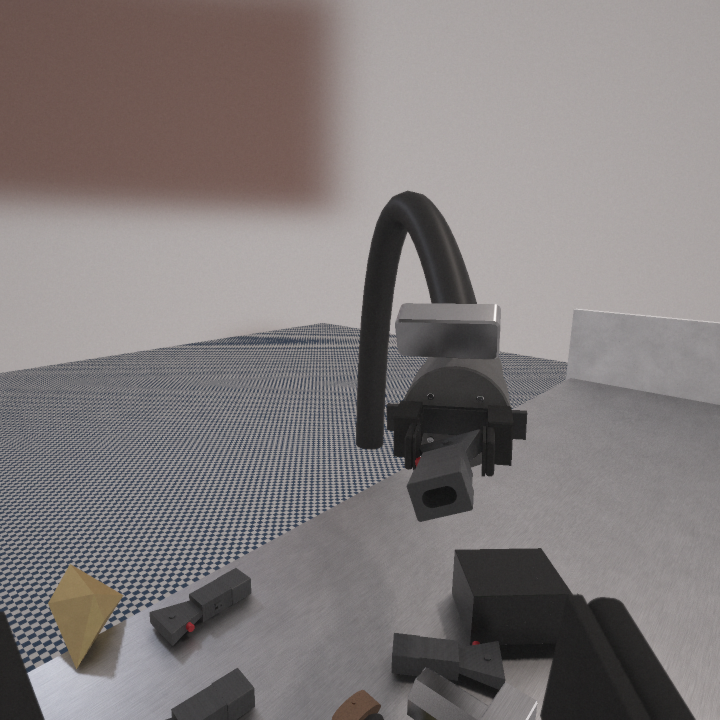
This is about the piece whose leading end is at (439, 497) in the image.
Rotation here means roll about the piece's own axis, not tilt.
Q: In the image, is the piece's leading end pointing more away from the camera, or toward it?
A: Toward
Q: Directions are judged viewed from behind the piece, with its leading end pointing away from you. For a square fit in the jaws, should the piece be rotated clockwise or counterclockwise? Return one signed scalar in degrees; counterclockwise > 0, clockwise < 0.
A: 19
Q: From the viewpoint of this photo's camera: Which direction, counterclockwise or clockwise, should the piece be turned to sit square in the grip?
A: Clockwise
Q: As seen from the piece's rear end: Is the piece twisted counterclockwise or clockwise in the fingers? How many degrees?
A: 19° clockwise
